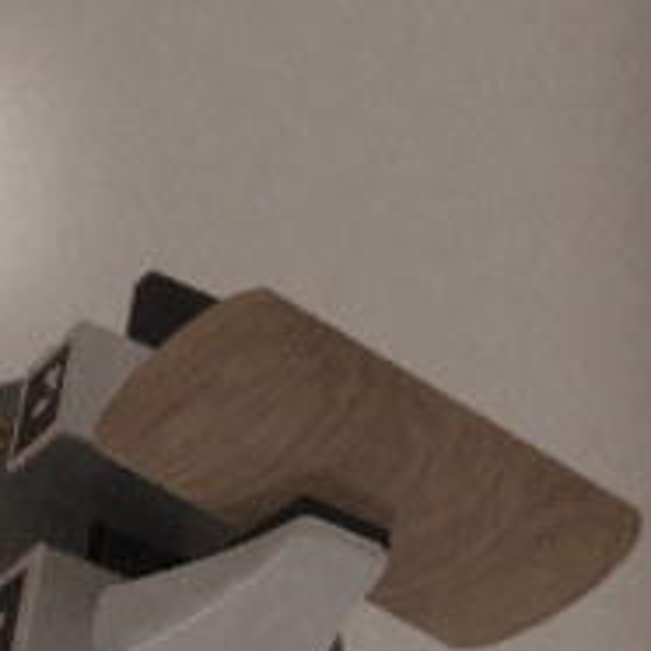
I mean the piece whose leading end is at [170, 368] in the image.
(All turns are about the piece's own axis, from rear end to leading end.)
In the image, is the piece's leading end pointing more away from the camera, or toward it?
Toward
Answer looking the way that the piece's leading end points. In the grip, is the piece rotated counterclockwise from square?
No
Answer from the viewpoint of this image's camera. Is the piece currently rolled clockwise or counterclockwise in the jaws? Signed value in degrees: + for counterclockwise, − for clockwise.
7
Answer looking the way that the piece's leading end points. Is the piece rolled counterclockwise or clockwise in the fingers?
Clockwise
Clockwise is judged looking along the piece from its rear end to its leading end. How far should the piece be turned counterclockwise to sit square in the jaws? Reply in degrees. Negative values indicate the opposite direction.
7
